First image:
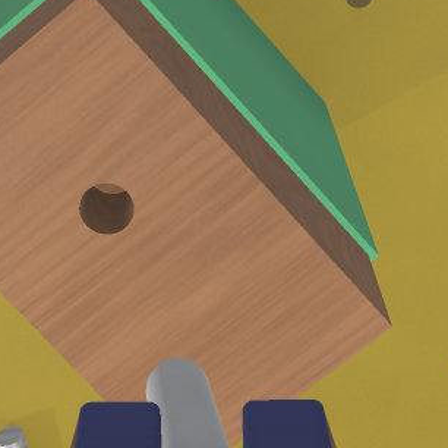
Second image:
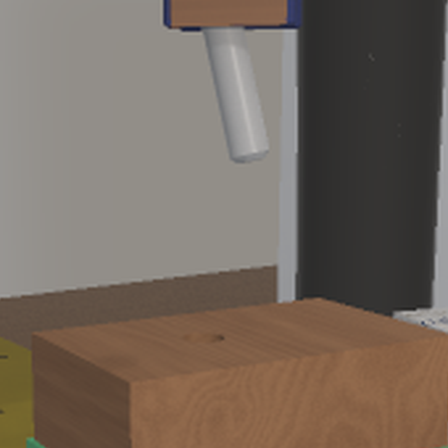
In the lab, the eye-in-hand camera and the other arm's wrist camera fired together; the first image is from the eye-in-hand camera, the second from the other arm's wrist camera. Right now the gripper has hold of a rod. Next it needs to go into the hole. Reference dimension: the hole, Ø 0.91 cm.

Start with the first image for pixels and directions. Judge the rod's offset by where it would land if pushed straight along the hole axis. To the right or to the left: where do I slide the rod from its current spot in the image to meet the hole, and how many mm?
To the left, 12.3 mm

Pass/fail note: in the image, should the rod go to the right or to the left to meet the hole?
To the left

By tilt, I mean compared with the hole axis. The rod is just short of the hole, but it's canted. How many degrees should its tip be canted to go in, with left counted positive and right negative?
-4°

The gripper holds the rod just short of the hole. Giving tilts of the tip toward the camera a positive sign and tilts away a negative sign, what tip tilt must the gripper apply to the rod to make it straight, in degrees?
+14°

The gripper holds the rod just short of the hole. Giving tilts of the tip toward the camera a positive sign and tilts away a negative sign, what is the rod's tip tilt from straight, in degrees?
-14°

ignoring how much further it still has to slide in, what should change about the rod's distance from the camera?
make it closer
